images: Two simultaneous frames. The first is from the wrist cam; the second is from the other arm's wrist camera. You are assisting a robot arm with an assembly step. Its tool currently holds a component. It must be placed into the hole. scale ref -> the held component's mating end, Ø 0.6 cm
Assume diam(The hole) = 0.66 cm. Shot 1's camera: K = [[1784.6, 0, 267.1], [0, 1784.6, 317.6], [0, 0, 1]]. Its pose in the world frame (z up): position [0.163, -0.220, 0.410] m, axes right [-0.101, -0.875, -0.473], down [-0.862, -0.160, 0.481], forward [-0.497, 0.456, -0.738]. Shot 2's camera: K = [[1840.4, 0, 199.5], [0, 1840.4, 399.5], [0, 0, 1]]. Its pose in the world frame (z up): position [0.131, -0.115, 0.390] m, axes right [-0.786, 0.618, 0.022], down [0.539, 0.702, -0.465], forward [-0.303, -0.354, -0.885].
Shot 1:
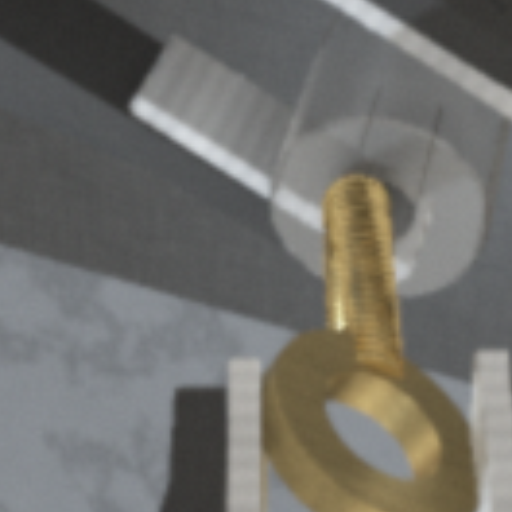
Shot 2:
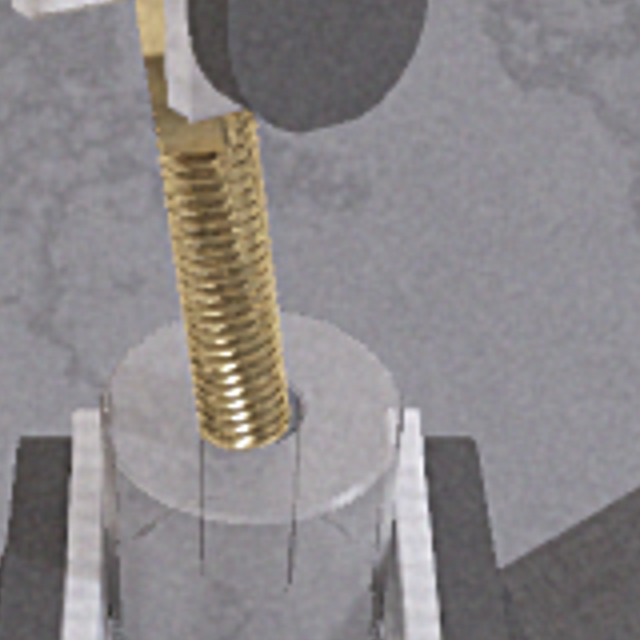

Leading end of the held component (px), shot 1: [355, 201]
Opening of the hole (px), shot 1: [377, 213]
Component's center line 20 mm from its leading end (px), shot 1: [364, 351]
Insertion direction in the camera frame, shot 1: [0.22, -0.65, 0.73]
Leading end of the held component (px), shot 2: [245, 425]
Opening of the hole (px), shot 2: [251, 405]
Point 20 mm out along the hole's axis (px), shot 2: [258, 159]
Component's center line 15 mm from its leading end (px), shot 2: [217, 219]
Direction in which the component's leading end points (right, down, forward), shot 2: [0.12, 0.82, 0.56]
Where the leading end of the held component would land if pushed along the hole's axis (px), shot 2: [245, 432]
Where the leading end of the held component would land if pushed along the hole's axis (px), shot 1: [356, 196]

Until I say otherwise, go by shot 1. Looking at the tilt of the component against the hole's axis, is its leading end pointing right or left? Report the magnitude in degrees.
12 degrees left

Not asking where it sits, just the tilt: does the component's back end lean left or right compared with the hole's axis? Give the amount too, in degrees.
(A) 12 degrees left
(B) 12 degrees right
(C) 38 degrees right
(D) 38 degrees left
B

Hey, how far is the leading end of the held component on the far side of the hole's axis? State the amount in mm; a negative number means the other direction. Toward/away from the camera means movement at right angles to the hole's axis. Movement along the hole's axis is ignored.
-1.2

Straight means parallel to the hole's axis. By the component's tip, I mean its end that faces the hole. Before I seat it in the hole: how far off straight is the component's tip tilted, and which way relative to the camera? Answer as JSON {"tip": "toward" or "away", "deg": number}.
{"tip": "away", "deg": 4}

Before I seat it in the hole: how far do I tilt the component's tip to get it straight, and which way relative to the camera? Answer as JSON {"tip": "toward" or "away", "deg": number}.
{"tip": "toward", "deg": 4}
